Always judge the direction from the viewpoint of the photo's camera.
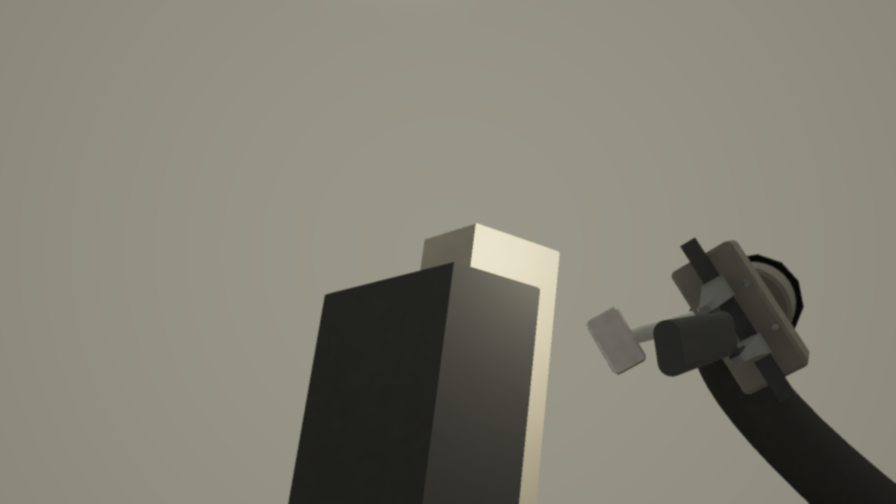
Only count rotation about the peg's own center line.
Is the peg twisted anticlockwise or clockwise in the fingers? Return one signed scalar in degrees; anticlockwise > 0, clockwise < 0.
-22.3
